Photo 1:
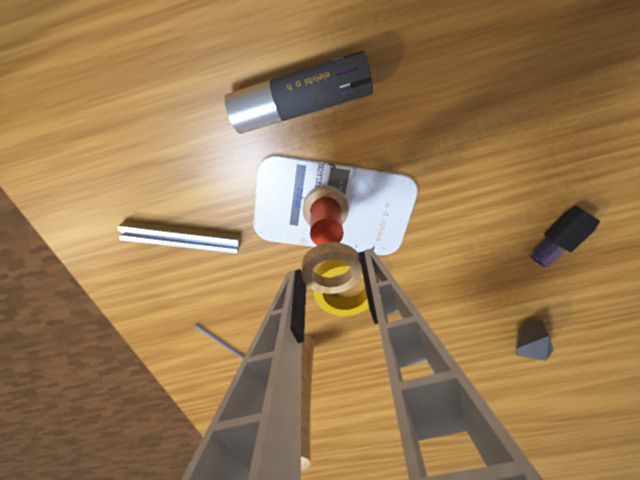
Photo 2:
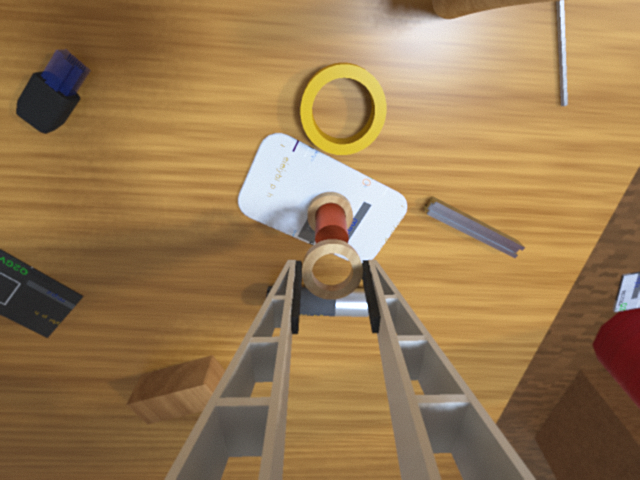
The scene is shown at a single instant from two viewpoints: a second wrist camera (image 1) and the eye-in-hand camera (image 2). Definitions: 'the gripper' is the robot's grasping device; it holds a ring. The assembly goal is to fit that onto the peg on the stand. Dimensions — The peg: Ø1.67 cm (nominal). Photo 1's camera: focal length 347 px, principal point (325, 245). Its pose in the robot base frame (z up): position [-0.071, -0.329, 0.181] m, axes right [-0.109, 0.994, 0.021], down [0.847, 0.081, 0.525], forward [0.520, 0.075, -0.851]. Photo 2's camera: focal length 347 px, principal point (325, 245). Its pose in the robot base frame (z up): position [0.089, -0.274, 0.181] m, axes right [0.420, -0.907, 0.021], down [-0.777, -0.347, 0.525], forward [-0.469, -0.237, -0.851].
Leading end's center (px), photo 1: (331, 263)
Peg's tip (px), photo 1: (326, 233)
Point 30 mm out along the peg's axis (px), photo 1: (328, 269)
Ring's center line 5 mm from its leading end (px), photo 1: (332, 272)
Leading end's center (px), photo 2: (331, 266)
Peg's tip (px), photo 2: (332, 239)
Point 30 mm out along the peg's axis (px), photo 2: (334, 276)
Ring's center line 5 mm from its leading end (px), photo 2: (332, 271)
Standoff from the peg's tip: 25 mm
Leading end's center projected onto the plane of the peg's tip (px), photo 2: (329, 237)
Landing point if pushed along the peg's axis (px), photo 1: (329, 235)

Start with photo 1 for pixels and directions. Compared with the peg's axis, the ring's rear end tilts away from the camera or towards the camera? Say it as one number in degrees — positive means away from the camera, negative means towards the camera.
11

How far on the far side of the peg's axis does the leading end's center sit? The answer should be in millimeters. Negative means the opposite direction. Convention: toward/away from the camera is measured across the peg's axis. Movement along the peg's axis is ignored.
1

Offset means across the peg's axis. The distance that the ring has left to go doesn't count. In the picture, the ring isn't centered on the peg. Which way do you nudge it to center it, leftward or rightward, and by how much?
Leftward, 1 mm

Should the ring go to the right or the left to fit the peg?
It should go to the left.

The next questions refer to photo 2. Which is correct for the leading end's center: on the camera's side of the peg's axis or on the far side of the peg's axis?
Camera's side

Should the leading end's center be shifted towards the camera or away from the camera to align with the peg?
Away
